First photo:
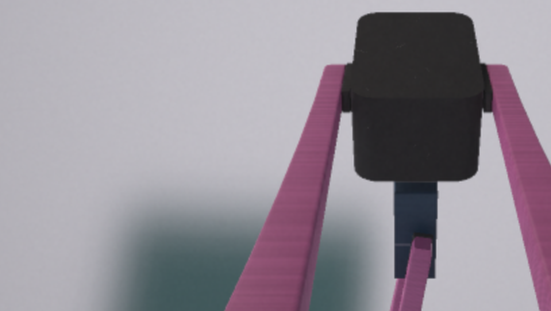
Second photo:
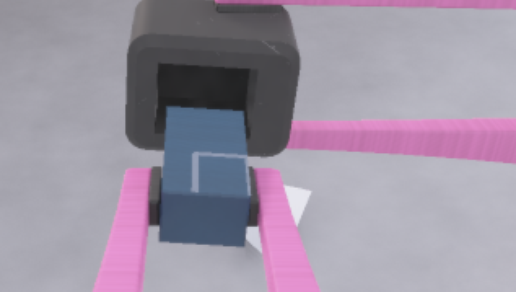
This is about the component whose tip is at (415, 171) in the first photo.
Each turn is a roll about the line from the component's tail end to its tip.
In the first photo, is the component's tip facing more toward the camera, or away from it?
toward
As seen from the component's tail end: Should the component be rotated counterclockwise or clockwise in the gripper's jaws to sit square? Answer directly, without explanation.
counterclockwise
